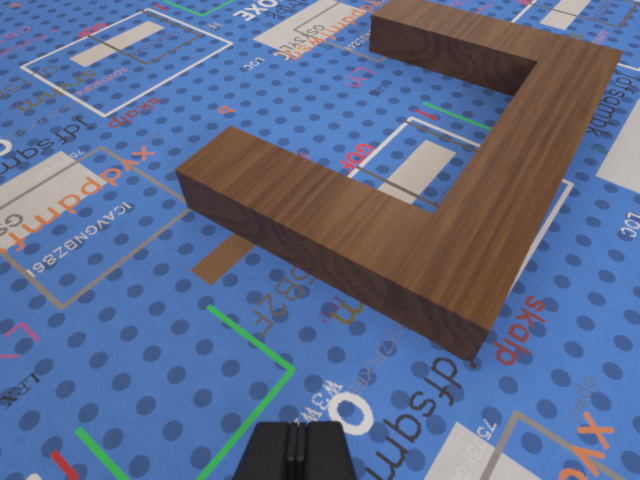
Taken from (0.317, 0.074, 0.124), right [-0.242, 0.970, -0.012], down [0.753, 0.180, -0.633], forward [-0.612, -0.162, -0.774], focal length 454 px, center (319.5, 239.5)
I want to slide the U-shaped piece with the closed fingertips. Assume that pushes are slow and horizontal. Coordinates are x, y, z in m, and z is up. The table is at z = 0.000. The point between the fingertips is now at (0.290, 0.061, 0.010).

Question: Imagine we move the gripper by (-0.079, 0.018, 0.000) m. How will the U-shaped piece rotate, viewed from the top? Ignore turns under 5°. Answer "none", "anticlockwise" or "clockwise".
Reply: none
